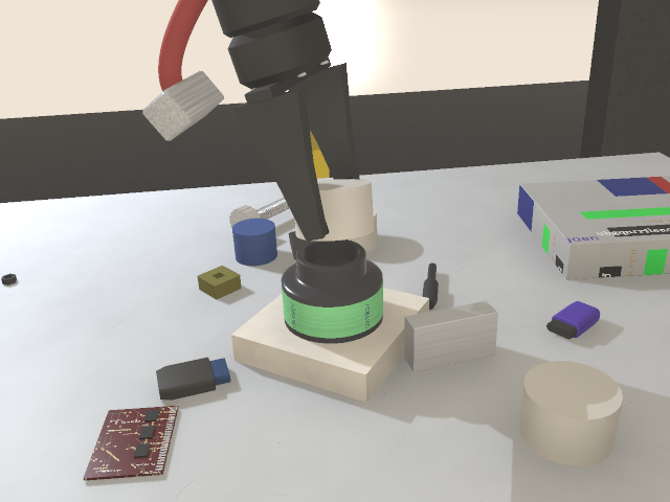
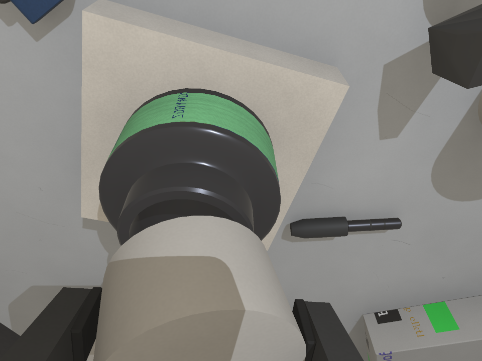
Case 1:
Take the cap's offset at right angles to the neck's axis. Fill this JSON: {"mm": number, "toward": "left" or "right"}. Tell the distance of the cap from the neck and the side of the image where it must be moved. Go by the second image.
{"mm": 2.8, "toward": "left"}

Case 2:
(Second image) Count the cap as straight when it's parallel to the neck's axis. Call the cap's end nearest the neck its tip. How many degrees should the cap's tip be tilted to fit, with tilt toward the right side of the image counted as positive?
11.3°

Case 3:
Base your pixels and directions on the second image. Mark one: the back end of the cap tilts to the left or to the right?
right

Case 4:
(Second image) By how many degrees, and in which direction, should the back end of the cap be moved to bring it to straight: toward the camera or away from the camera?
7.1°, away from the camera

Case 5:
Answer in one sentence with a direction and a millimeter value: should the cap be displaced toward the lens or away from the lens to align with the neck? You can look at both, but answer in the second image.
It should be displaced 2.2 mm toward the lens.

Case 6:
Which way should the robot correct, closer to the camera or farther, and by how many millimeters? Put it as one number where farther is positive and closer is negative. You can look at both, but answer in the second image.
-2.2 mm
